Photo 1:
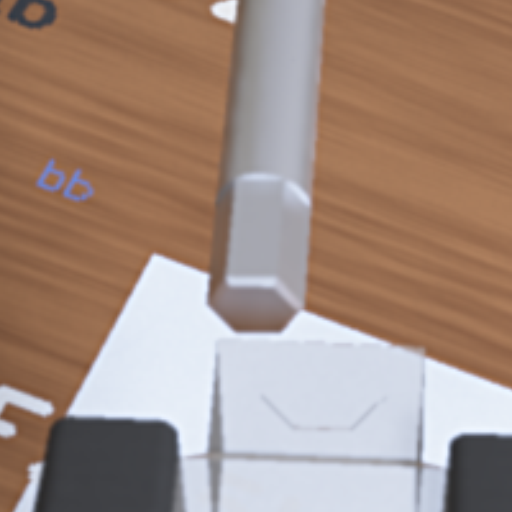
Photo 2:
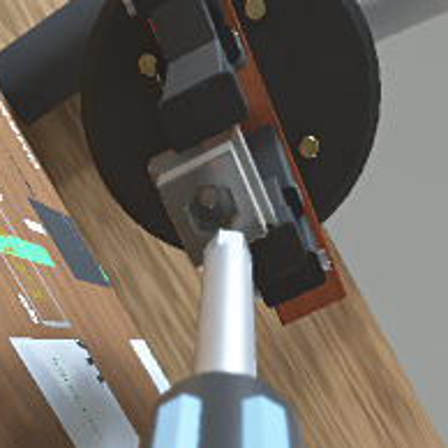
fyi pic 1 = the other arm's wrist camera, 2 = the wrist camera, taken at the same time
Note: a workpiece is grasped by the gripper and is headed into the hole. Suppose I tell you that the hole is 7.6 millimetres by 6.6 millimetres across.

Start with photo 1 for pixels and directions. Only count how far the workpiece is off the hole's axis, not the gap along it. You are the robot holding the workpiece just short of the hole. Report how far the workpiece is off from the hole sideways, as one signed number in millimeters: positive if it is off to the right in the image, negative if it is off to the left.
-5.1 mm
